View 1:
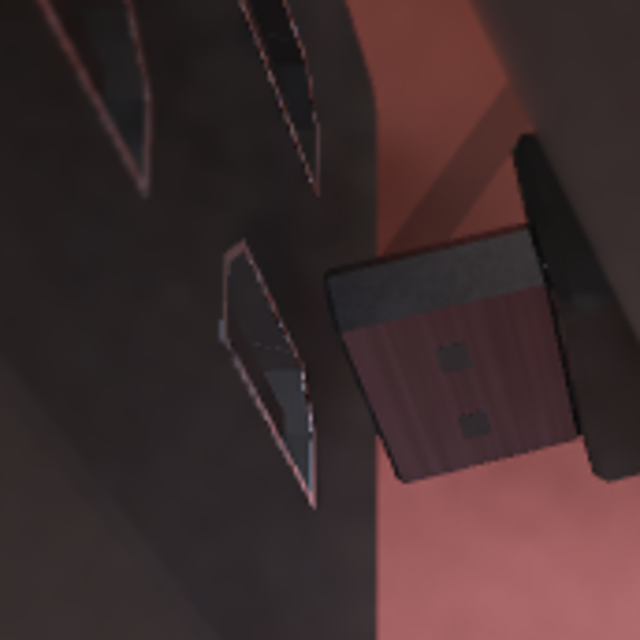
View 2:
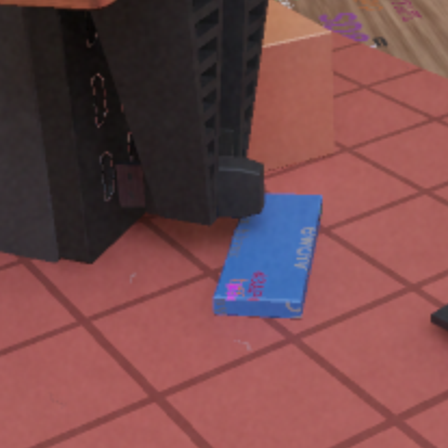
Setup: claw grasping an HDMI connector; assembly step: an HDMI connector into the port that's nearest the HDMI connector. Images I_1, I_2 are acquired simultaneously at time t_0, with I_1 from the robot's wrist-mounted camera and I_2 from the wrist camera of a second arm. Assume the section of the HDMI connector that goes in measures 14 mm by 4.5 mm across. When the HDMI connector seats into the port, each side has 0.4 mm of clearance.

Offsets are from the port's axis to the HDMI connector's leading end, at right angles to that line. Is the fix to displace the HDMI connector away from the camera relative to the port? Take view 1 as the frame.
No
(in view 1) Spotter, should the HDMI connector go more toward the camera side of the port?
Yes
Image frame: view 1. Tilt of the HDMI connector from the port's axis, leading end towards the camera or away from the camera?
towards
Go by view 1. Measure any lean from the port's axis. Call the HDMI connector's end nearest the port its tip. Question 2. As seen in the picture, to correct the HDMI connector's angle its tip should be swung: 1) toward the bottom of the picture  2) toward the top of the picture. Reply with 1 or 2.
2
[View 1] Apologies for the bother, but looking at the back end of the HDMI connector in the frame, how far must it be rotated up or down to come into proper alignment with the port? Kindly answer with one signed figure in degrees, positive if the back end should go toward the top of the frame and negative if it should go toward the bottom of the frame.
-12°
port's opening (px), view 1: (272, 367)
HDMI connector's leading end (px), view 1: (358, 372)
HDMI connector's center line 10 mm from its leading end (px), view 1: (576, 318)
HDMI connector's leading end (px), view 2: (119, 182)
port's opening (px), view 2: (108, 175)
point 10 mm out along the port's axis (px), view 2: (136, 180)
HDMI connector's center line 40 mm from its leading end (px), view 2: (248, 187)
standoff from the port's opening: 3 mm
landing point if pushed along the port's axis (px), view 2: (110, 180)
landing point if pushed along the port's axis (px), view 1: (285, 375)
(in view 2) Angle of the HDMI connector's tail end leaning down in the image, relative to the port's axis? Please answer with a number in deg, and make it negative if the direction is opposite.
-7
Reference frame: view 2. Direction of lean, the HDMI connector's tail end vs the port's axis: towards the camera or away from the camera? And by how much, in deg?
away, 12°
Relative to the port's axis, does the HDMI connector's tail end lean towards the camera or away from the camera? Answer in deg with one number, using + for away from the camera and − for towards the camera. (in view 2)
12
